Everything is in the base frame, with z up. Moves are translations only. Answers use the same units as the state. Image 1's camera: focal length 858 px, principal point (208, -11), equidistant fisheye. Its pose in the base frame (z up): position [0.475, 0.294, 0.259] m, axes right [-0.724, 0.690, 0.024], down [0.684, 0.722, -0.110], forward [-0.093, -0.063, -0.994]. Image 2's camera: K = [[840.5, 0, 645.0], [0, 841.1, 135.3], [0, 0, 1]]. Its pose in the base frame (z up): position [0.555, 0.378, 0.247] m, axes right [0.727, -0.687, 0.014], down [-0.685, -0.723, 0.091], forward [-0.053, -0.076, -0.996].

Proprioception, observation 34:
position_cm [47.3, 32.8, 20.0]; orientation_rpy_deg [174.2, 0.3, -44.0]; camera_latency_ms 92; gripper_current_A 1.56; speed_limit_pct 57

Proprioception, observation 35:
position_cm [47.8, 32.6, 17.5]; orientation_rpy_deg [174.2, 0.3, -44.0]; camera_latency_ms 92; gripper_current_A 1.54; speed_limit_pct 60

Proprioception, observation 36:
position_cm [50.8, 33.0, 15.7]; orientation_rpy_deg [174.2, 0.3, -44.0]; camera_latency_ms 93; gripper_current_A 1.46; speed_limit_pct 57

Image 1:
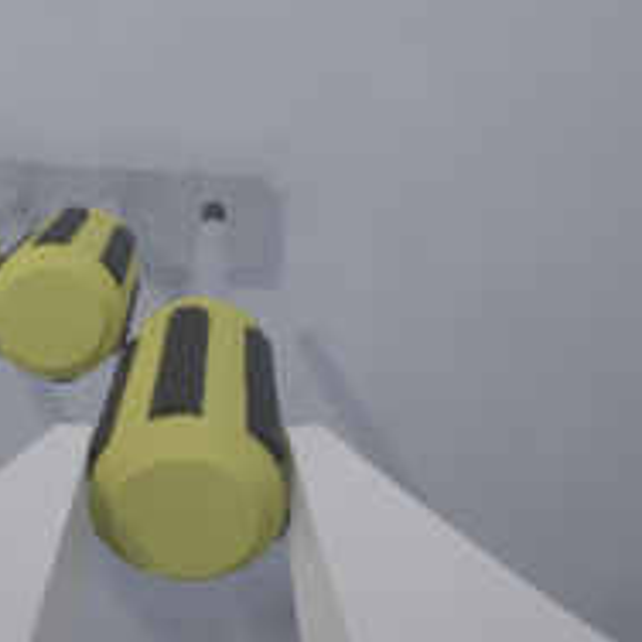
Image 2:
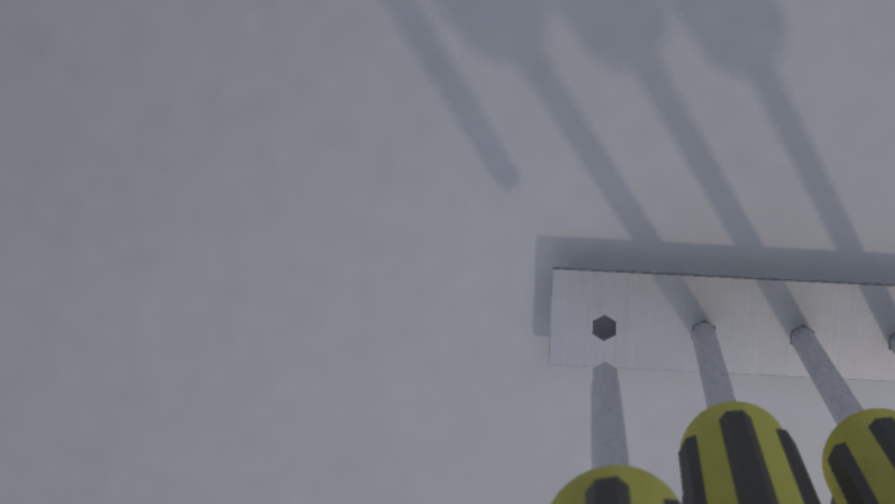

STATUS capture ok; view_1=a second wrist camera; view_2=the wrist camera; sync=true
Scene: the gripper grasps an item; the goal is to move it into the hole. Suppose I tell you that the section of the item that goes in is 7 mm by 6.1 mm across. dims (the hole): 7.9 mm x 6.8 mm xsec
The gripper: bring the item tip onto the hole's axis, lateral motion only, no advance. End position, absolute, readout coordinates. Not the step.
[50.8, 33.1, 15.7]
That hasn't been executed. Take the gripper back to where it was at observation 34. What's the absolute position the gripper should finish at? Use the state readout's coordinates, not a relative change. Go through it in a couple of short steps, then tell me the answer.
Now at [50.8, 33.0, 15.7]
Move by [-3.5, -0.2, 4.3]
x: 50.8 - 3.5 = 47.3
y: 33.0 - 0.2 = 32.8
z: 15.7 + 4.3 = 20.0
Final answer: [47.3, 32.8, 20.0]
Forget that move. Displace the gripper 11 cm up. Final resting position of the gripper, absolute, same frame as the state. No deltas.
[50.8, 33.0, 26.7]
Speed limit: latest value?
57%
